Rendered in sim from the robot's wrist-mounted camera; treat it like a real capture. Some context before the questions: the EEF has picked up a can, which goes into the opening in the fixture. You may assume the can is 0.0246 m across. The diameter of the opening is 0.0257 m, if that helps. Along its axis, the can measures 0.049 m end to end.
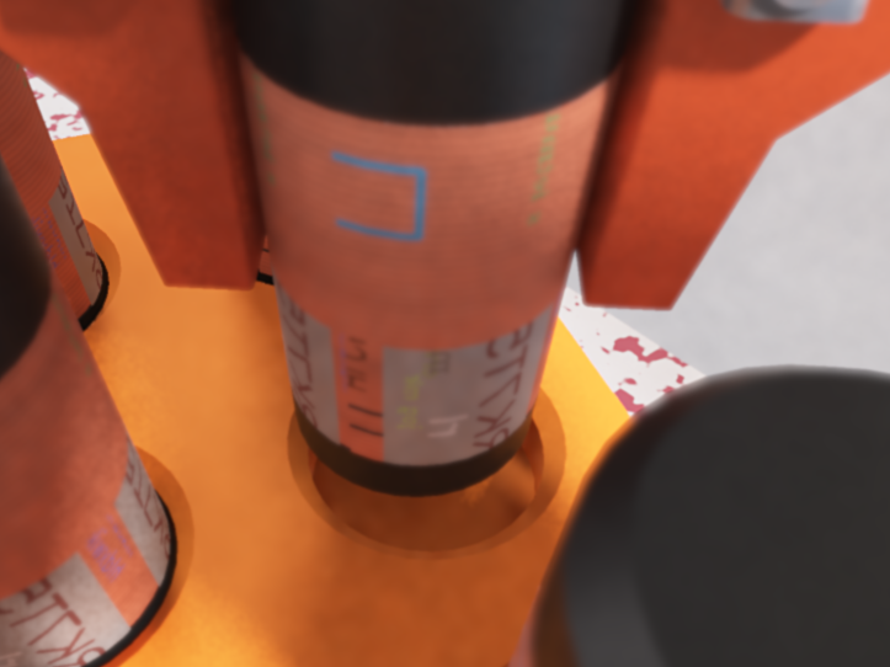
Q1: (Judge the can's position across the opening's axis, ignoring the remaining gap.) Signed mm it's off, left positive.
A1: 1.7 mm
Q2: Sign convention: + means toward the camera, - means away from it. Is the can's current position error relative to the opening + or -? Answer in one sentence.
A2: The error is -.
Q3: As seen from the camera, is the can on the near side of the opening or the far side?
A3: far
